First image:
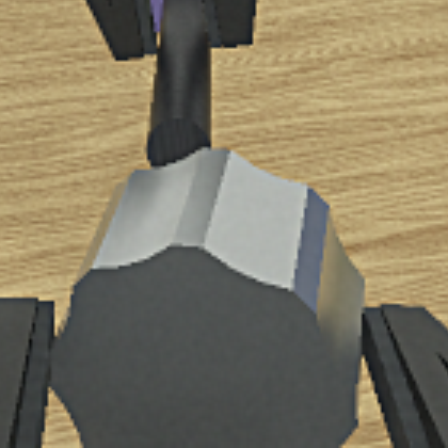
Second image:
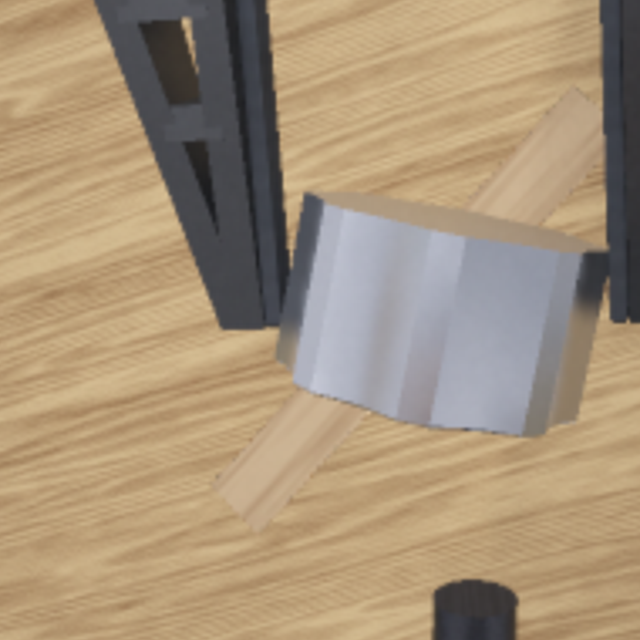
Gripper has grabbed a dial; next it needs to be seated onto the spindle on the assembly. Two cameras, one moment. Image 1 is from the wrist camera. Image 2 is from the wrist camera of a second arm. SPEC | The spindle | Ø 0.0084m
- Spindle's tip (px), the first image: (178,150)
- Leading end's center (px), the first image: (225,275)
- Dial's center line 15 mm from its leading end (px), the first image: (200,374)
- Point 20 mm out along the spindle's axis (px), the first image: (173,240)
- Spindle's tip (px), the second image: (475,597)
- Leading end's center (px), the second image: (424,388)
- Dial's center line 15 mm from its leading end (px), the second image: (453,241)
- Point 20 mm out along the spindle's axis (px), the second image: (478,399)
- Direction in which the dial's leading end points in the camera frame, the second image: [-0.19, 0.98, 0.10]
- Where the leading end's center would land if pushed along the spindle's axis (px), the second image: (423,576)
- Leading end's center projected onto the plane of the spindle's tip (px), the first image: (223,181)
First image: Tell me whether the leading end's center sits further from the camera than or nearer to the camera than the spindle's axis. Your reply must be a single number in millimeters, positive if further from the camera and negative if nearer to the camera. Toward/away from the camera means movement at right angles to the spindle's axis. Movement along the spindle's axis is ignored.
+3.8
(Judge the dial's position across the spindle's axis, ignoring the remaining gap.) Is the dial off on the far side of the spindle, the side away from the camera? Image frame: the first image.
Yes
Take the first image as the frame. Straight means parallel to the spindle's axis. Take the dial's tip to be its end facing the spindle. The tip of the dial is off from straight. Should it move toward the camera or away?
away
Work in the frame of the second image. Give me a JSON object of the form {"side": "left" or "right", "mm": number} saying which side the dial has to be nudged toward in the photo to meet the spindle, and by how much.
{"side": "right", "mm": 5.2}
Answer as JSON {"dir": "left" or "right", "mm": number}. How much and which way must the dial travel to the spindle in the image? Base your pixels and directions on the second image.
{"dir": "right", "mm": 5.2}
